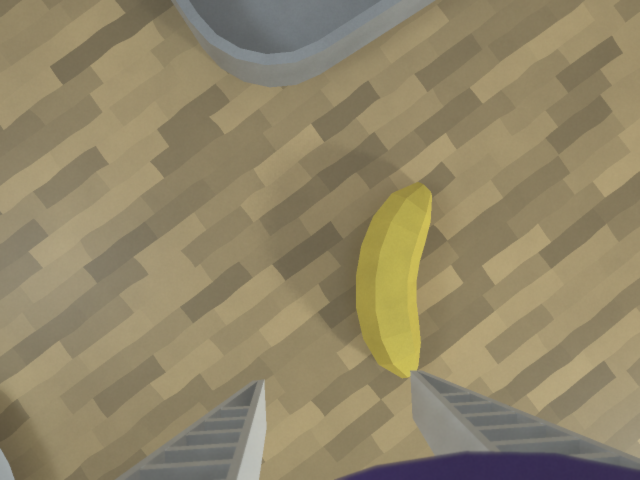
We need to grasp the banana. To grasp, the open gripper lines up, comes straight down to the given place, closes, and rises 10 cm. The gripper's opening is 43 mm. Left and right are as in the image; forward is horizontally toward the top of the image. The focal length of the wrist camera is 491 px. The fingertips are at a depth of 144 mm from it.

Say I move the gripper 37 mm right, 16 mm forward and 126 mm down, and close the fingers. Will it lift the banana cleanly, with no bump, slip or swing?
Yes.

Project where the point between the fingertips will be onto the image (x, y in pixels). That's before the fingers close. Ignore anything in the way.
(386, 295)

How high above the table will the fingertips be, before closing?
8 mm
